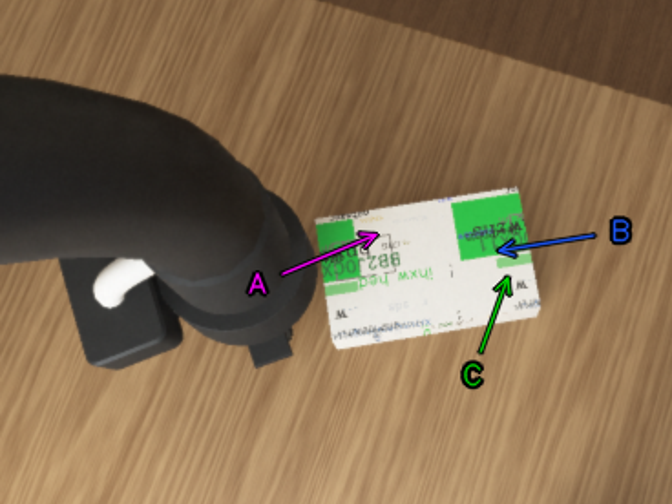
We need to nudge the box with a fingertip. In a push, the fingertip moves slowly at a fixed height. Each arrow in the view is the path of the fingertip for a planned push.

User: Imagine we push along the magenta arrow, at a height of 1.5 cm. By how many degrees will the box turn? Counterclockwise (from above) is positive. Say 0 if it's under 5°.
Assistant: -13
